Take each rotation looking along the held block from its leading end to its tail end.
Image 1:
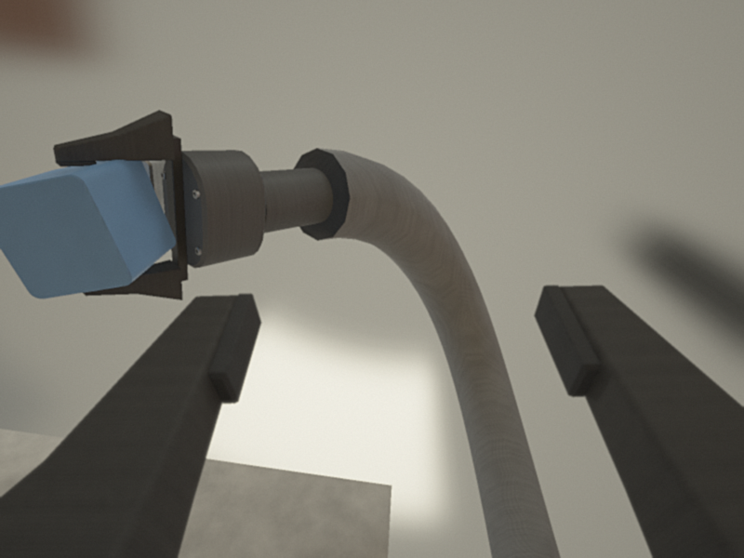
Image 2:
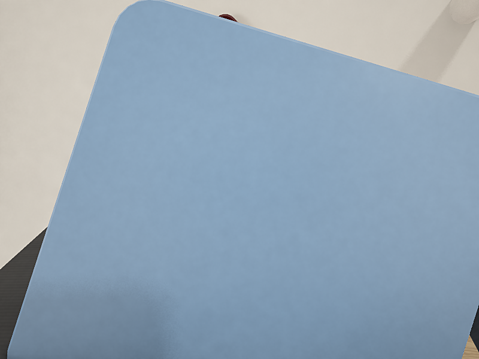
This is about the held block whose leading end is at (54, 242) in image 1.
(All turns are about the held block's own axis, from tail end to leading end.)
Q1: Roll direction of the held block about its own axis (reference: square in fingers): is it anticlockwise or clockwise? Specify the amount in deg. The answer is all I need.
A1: 19° anticlockwise
